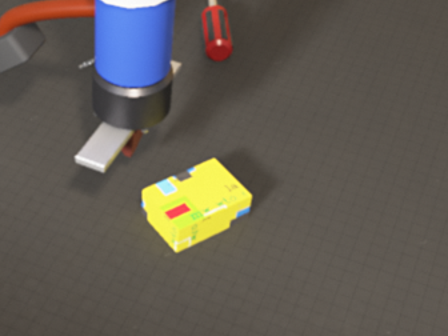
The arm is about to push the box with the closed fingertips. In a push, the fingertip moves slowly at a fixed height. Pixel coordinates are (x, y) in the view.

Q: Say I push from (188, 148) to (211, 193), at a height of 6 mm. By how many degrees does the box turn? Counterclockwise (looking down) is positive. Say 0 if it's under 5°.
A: -29
